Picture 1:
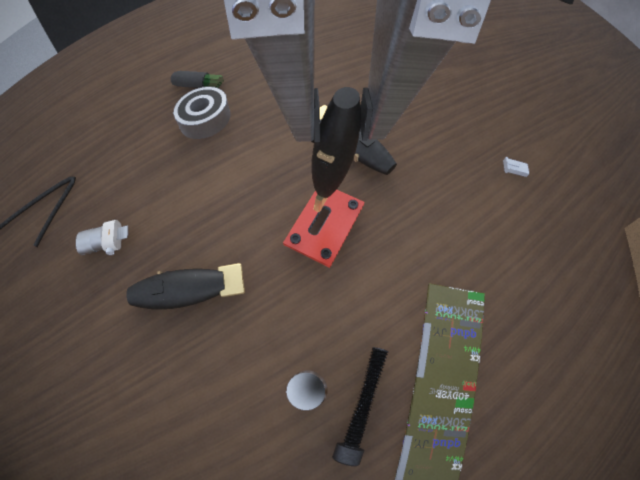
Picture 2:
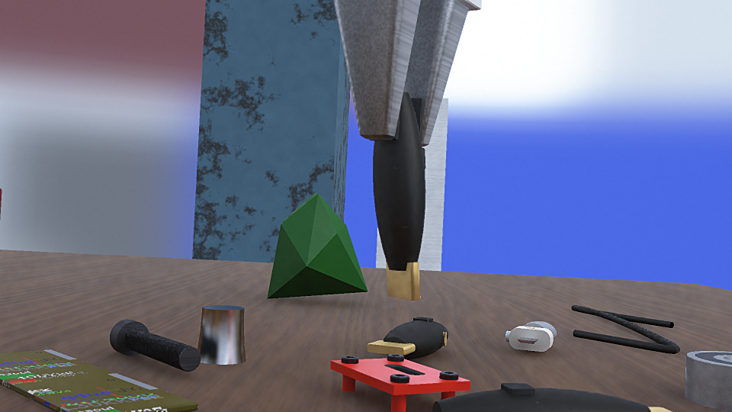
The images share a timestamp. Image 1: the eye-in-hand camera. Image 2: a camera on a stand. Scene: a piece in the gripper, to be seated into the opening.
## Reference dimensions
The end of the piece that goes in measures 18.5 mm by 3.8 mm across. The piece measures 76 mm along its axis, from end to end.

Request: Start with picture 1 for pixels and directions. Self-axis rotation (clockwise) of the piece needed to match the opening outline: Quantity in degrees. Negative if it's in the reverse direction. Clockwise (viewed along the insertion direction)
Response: +2
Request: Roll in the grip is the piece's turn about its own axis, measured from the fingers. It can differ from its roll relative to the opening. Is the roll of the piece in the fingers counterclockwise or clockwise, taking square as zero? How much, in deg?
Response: Clockwise, 29°
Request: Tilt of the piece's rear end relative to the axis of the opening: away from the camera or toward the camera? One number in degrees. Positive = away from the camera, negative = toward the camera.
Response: -2
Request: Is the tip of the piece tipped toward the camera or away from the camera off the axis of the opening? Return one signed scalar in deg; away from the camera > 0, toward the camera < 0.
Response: +2
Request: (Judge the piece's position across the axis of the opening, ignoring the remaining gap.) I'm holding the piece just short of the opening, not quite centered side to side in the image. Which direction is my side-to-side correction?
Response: Leftward.
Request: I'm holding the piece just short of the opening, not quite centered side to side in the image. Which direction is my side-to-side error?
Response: Rightward.
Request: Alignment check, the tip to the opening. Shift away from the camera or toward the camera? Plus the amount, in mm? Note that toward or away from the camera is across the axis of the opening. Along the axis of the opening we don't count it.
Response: Away, 0.7 mm
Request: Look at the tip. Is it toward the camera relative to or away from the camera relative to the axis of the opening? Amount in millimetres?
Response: Toward, 0.7 mm
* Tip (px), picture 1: (323, 198)
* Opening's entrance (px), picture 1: (319, 220)
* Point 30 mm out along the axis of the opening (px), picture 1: (320, 194)
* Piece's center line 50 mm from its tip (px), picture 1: (336, 141)
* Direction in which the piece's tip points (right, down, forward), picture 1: [-0.10, 0.36, 0.93]
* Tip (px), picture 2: (403, 297)
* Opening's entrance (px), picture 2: (404, 369)
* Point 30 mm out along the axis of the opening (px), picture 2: (408, 288)
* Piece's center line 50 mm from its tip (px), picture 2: (398, 163)
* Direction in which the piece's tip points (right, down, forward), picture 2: [0.04, 1.00, 0.03]
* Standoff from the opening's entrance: 26.7 mm
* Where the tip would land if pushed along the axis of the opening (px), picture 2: (400, 369)
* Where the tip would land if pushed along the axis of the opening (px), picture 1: (322, 221)
